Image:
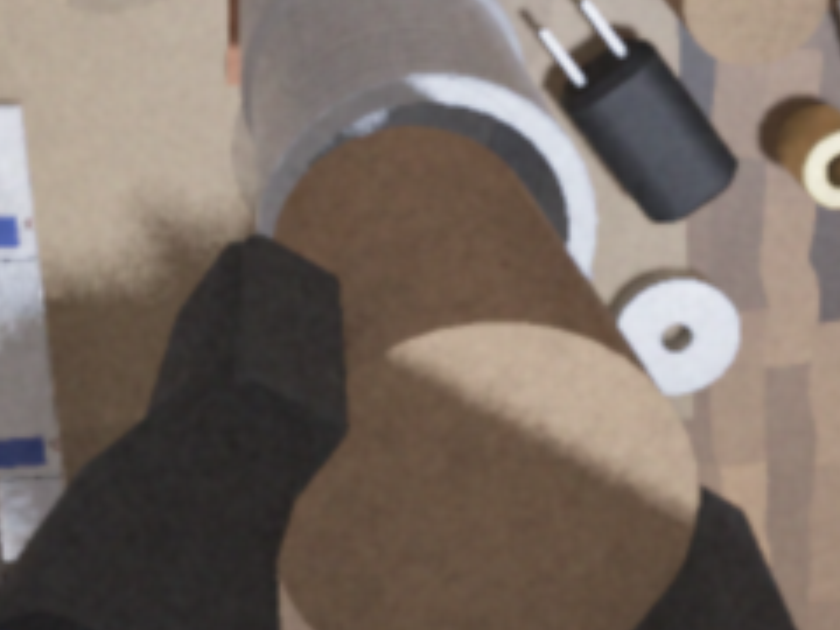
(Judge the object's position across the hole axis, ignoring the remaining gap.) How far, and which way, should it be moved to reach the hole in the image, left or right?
2.7 mm right

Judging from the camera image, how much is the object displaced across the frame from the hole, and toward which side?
2.7 mm toward the left

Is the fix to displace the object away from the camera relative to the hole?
Yes

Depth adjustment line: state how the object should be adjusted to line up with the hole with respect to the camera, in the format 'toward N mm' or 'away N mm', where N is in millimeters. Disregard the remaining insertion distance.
away 2.4 mm
